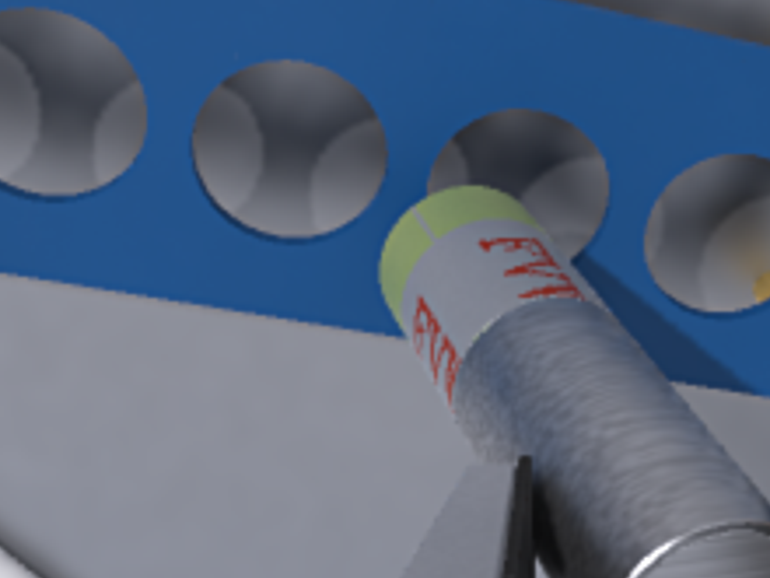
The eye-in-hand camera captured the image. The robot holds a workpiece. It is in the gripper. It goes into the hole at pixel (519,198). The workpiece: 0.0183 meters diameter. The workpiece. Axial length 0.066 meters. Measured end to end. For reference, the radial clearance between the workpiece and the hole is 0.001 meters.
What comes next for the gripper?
Swing the workpiece's tail end 13° left and 6° to the near side, pivoting on its tip. Shift the workpiece 7.6 mm right and 4.5 mm to the near side. Then push it straight in.
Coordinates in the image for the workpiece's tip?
(461, 262)
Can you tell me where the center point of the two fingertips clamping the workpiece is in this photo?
(664, 514)
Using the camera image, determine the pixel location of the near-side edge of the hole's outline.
(504, 110)
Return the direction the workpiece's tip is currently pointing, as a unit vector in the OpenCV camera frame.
[-0.40, -0.50, 0.77]
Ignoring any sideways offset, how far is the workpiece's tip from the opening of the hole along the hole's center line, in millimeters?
4.3 mm
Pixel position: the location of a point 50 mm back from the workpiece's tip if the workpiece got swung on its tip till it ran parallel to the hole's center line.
(493, 499)
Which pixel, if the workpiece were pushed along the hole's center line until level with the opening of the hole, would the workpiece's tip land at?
(459, 248)
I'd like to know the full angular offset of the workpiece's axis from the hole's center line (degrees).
14°
